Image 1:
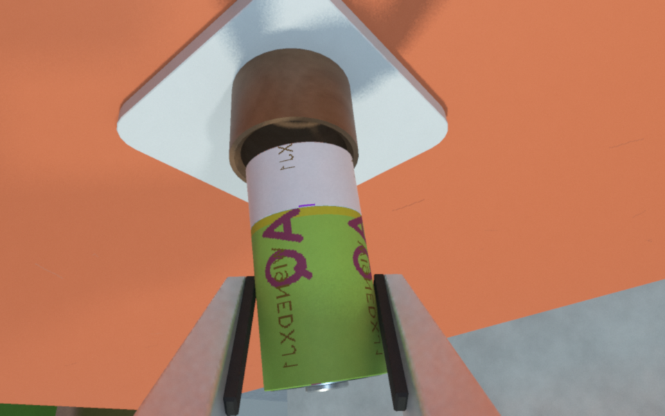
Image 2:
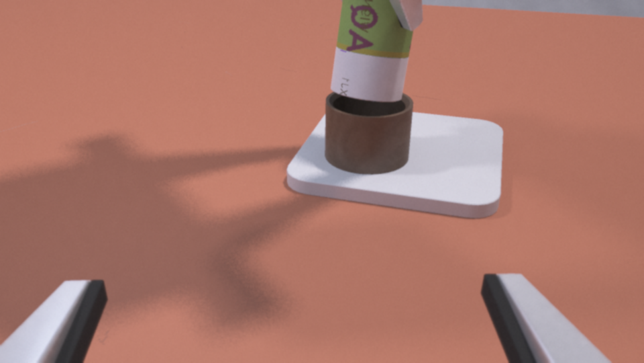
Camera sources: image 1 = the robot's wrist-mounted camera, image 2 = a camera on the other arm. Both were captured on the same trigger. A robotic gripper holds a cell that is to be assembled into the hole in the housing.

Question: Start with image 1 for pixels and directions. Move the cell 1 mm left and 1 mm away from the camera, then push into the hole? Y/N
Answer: No. Tilt the cell's back end 4° left and 11° towards the camera, pivoting on its tip. Then make that move, and push it straight in.
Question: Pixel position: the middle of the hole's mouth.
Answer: [294, 160]
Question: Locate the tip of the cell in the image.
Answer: [299, 166]
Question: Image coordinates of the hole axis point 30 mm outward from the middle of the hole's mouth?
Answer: [299, 272]
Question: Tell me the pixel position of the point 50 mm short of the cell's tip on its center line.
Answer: [326, 383]
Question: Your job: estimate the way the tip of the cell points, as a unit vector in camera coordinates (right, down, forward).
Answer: [-0.14, -0.93, 0.33]
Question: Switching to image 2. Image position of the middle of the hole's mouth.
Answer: [369, 100]
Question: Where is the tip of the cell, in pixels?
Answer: [365, 93]
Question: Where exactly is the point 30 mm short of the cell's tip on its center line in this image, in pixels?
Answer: [379, 8]
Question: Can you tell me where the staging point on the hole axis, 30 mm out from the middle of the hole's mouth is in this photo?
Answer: [373, 17]
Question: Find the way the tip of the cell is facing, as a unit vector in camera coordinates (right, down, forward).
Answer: [-0.13, 0.93, 0.34]
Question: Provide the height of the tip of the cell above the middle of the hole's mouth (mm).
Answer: 2 mm
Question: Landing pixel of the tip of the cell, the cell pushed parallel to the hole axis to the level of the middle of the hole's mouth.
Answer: [365, 100]
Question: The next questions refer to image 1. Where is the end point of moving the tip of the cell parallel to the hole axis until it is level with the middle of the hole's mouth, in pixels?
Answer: [299, 158]
